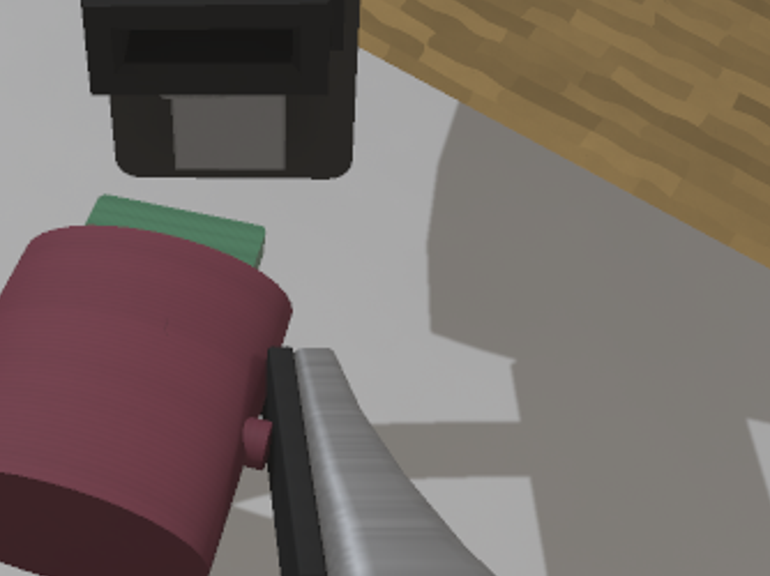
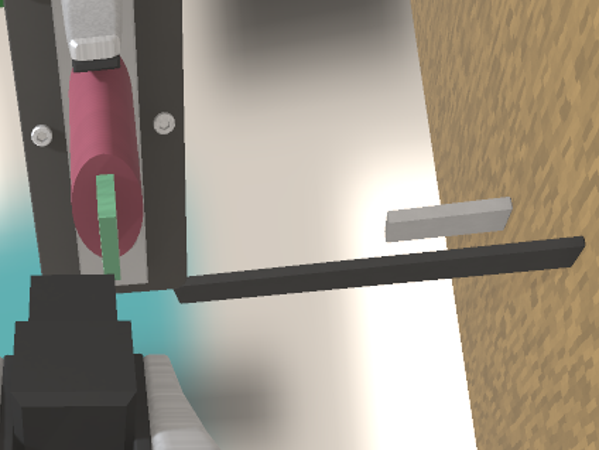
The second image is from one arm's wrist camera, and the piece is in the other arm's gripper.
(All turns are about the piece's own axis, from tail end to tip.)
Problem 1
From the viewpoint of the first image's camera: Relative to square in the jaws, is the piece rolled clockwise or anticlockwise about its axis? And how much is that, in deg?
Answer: 0°
